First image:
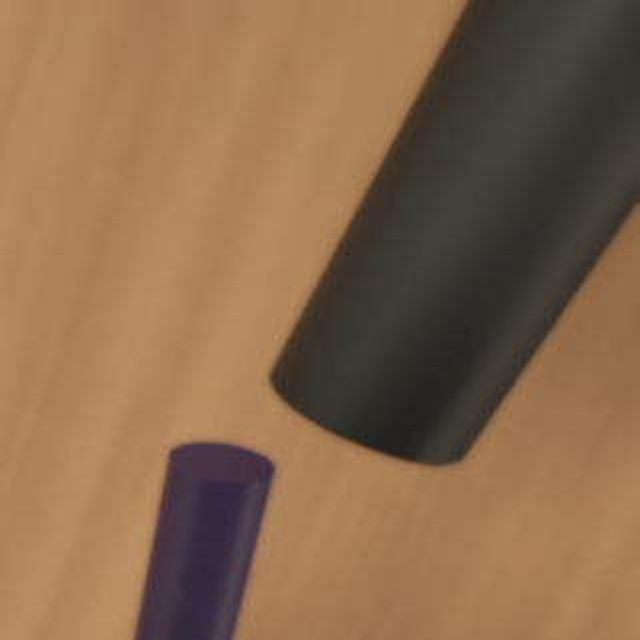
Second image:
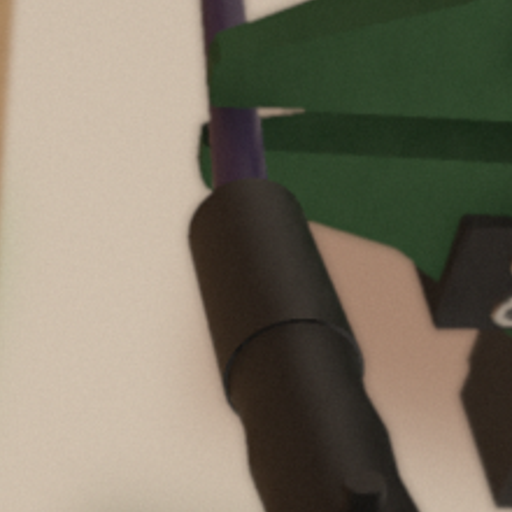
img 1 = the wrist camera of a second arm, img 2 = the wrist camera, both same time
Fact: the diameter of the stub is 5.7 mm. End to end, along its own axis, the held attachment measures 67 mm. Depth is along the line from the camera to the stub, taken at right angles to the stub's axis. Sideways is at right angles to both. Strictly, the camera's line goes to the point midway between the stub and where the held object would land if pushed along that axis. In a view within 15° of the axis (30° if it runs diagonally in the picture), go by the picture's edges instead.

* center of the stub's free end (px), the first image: (221, 461)
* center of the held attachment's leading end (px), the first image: (362, 417)
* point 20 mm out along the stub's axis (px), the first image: (310, 54)
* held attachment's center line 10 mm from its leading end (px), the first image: (468, 239)
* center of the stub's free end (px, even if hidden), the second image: (249, 272)
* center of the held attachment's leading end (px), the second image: (245, 230)
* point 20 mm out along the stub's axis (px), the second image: (265, 431)
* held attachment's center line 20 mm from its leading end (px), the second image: (284, 350)
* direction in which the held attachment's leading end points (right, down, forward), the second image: [0.01, -0.58, 0.81]
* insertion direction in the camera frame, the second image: [0.06, -0.76, 0.64]
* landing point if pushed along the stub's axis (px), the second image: (243, 214)
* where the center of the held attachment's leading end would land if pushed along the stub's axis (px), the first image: (351, 454)

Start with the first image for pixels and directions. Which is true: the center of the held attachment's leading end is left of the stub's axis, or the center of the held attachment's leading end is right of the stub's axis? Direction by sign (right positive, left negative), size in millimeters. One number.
6.4

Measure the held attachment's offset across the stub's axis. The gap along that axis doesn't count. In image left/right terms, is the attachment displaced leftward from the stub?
No

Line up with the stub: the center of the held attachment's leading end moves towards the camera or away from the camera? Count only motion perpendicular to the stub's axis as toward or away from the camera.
towards

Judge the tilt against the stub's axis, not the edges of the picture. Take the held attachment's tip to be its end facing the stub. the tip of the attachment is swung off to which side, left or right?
left

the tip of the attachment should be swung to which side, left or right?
right

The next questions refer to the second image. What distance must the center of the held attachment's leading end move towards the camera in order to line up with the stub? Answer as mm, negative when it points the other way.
-7.8

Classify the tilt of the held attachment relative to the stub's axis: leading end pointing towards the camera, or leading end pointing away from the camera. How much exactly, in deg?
13 deg away

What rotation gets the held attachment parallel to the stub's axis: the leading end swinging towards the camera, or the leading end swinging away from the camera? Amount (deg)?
13 deg towards
